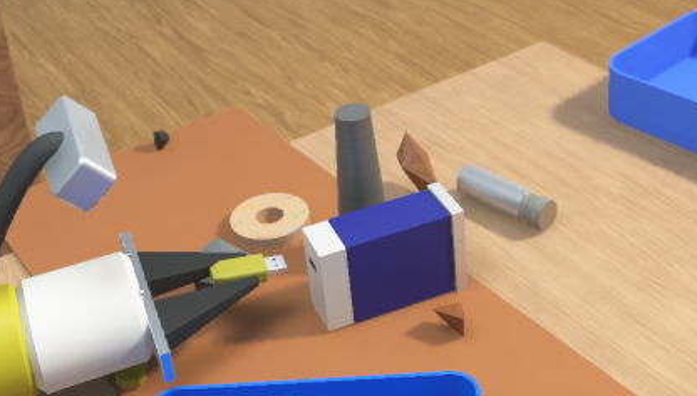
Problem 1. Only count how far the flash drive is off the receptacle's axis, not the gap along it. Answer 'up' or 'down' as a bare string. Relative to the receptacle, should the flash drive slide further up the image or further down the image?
down

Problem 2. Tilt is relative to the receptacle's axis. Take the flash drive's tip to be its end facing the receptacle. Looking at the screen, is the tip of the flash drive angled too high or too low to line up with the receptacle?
Too low
